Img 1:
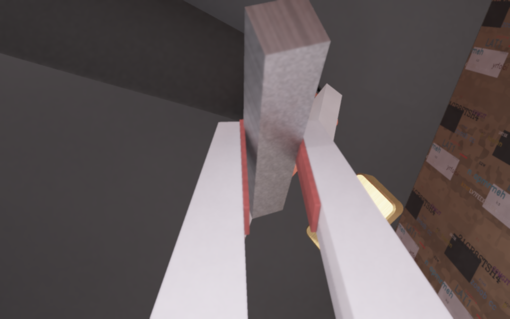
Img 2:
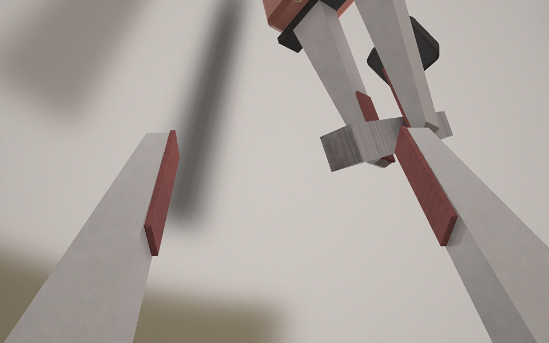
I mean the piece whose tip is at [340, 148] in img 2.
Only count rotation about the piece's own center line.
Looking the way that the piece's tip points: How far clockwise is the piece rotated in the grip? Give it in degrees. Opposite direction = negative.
-15
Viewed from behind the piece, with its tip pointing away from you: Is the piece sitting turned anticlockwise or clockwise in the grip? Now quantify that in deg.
15 degrees anticlockwise
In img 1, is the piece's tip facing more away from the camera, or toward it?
Away
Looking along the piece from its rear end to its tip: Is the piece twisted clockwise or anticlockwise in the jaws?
Anticlockwise
